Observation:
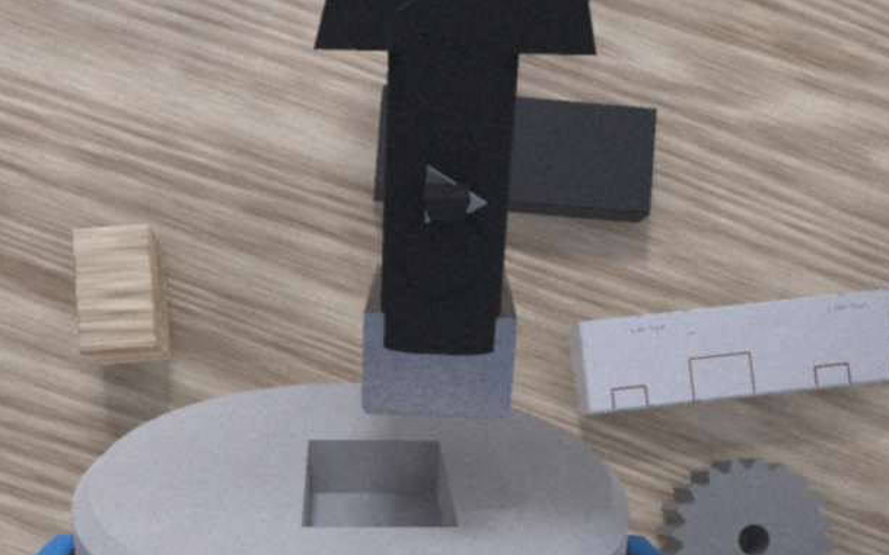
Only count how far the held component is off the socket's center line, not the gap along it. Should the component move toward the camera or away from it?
toward
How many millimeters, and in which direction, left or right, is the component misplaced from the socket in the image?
6 mm, right
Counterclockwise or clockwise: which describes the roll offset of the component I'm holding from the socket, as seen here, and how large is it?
Clockwise, 5°.
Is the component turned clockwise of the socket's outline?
Yes.
